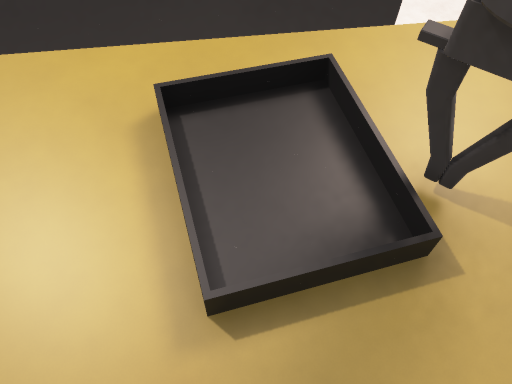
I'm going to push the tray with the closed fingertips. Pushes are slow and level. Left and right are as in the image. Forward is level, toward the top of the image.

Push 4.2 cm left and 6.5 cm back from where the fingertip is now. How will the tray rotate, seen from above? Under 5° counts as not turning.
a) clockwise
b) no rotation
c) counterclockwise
a

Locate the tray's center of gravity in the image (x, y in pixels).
(279, 168)
